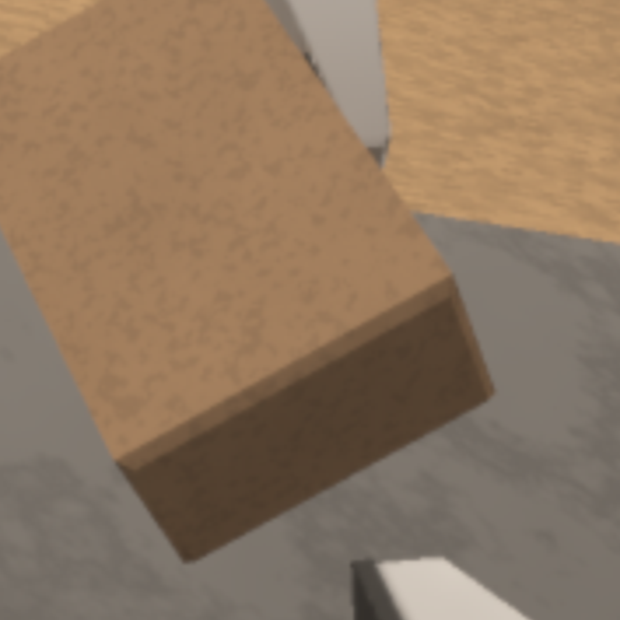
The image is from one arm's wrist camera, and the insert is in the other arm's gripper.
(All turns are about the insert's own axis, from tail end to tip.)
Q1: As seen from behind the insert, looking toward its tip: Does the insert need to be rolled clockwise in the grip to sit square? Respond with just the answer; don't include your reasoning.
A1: No
